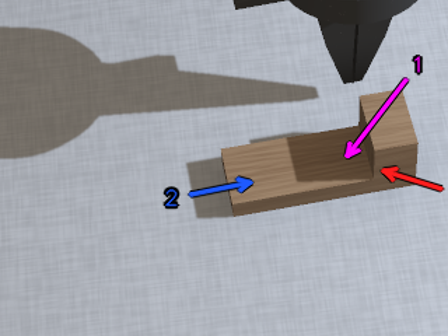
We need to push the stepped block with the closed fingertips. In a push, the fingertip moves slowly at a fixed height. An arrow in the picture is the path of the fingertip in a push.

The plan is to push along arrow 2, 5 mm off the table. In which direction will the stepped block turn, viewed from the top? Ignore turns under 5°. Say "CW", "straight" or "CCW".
straight
